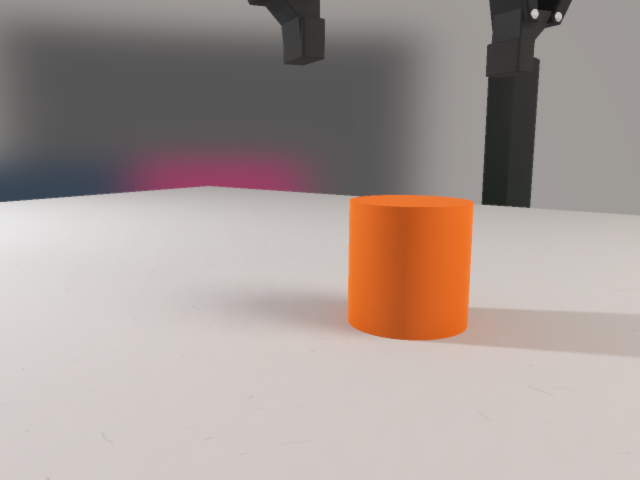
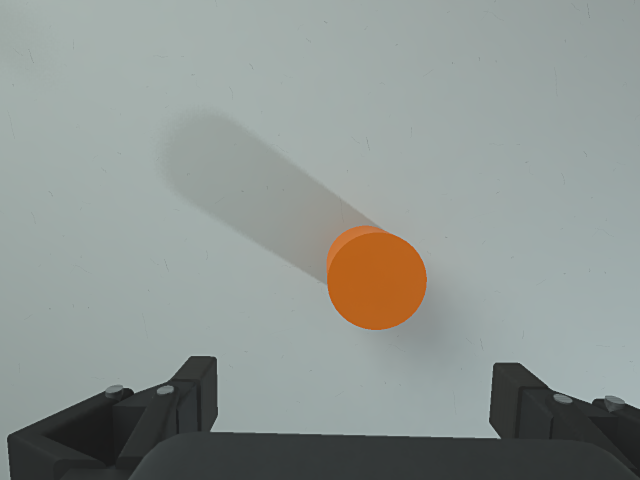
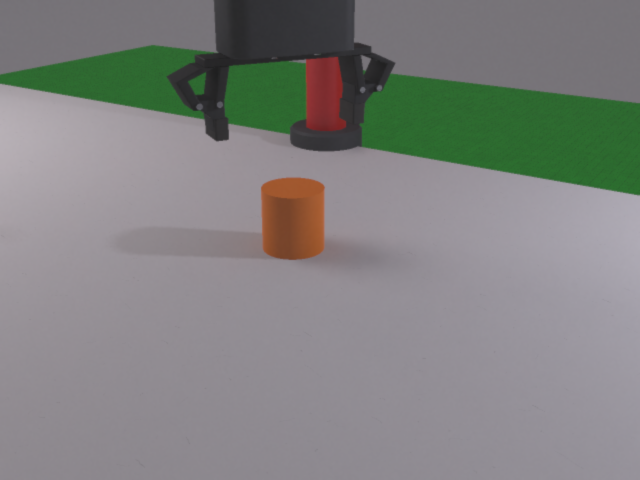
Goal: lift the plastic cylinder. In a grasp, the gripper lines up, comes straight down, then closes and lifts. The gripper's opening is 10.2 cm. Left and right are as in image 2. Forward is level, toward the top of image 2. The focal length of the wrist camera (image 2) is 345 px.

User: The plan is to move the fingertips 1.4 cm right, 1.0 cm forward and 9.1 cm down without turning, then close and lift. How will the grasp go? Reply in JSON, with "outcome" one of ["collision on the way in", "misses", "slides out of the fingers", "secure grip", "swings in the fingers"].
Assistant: {"outcome": "secure grip"}

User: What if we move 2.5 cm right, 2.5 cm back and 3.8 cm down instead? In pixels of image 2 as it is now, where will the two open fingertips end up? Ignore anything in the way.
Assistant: [292, 394] and [501, 398]

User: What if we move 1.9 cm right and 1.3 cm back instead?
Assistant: [269, 418] and [539, 425]
